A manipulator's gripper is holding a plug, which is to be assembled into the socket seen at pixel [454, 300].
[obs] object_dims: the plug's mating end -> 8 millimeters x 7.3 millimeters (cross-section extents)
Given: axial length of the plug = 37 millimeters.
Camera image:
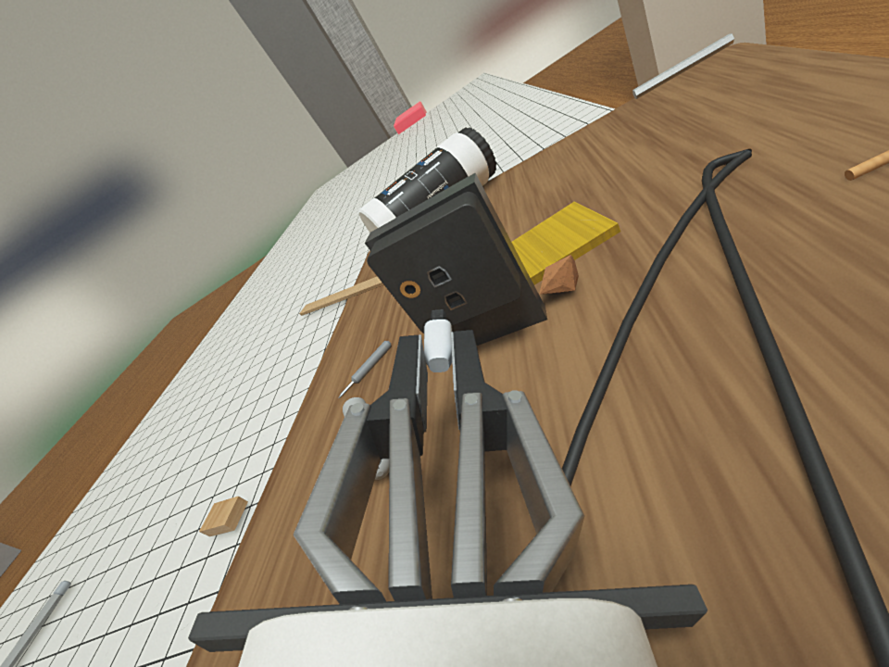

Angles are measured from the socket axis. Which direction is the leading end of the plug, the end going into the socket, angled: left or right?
left
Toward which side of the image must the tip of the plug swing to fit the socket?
Right
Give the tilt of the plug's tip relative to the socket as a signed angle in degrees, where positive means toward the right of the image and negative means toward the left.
-5.9°
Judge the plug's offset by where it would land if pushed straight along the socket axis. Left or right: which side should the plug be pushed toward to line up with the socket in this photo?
right
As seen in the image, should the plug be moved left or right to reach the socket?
Right
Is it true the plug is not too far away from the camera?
No
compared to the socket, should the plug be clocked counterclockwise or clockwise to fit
counterclockwise
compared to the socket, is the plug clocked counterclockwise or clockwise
clockwise
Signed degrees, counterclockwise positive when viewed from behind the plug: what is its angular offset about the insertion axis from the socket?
-25.3
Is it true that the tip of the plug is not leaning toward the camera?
Yes
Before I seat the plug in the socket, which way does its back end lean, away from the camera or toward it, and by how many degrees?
Toward the camera, by 2.6 degrees.
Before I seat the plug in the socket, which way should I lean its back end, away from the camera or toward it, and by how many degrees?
Away from the camera, by 2.6 degrees.
